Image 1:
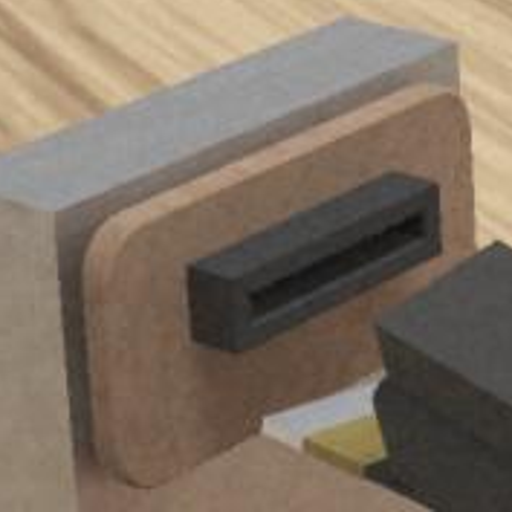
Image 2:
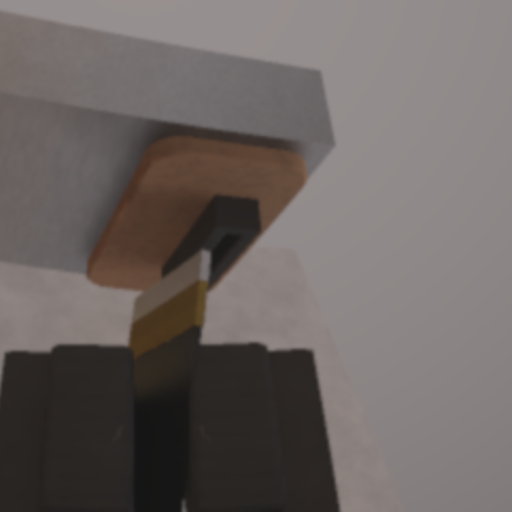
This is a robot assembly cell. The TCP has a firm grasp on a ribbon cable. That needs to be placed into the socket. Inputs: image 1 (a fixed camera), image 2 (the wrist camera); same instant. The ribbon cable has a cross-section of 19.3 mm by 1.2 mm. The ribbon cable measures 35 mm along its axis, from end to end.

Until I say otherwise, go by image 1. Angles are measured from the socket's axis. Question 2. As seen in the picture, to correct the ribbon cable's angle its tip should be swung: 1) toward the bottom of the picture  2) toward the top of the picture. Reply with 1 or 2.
1

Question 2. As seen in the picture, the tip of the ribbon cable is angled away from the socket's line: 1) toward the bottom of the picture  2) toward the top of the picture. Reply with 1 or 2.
2

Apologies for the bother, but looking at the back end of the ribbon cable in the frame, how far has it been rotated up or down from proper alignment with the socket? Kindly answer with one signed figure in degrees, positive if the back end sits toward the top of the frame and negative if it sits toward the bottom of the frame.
-5.3°

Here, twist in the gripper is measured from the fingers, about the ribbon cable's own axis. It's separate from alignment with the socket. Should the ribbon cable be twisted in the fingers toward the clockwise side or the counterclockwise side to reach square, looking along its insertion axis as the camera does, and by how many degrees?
the counterclockwise side, 25.6 degrees

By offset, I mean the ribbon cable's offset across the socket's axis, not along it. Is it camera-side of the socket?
Yes.

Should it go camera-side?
No.

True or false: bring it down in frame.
False

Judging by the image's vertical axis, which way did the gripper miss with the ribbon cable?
Down

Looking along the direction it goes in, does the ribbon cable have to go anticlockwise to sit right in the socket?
Yes

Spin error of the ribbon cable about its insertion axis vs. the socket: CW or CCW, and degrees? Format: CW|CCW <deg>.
CW 9.9

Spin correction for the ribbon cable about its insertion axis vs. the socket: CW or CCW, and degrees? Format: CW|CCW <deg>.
CCW 9.9

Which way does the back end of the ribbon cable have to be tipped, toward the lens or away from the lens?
Toward the lens

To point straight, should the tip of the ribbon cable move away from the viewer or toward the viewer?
away

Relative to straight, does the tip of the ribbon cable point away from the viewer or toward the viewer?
toward
